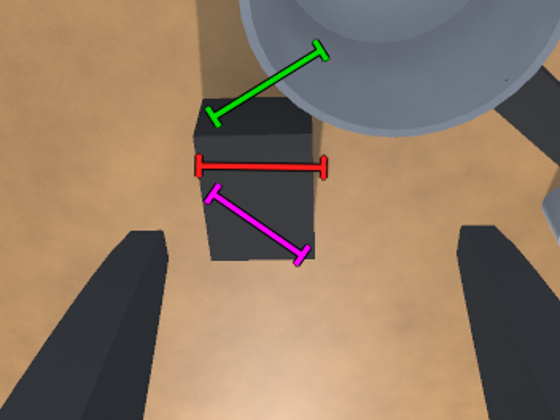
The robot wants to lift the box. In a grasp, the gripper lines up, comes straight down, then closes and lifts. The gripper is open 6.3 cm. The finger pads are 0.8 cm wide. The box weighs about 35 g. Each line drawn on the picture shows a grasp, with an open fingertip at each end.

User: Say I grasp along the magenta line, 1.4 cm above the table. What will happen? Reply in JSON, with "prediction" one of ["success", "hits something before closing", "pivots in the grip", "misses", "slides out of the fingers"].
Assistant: {"prediction": "hits something before closing"}
